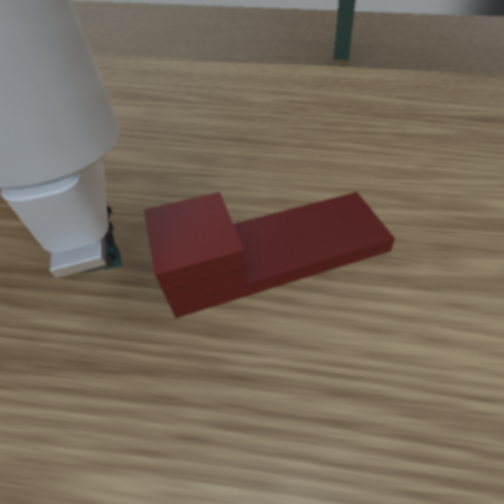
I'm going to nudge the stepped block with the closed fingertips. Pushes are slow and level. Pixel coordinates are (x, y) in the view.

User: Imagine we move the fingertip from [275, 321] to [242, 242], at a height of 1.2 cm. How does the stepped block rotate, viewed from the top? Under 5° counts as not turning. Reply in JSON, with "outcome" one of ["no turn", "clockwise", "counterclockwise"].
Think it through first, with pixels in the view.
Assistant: In the view, it goes mostly up.
The center of mass is at [246, 246]. Projected to the push's height, it's at [246, 251].
The push's line passes through the center of mass.
Pushing up, through the center of mass, slides it with almost no turn.
Answer: {"outcome": "no turn"}
